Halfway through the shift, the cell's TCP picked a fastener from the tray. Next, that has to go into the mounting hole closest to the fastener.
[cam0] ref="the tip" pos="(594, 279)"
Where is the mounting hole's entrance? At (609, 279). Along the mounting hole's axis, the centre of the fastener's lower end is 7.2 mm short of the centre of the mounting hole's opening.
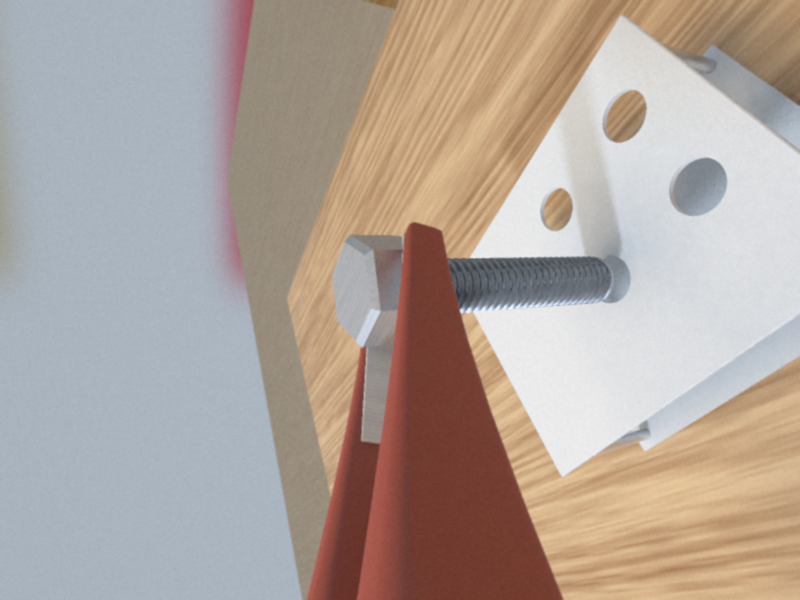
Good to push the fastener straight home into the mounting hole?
Yes. It's lined up and straight, so guide it straight in.
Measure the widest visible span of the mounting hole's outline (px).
48 px
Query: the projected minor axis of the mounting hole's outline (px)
41 px
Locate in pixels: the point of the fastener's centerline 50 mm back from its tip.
(473, 285)
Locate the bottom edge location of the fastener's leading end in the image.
(595, 301)
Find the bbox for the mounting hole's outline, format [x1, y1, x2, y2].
[589, 255, 630, 303]
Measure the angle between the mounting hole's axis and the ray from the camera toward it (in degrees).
39°
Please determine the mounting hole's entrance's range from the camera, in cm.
18.2 cm
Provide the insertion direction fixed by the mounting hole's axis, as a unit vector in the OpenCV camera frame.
[0.88, -0.05, 0.47]
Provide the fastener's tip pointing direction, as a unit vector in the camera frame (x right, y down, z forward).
[0.88, -0.05, 0.48]
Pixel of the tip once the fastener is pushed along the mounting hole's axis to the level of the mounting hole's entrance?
(609, 279)
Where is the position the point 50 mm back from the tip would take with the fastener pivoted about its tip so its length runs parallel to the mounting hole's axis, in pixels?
(473, 285)
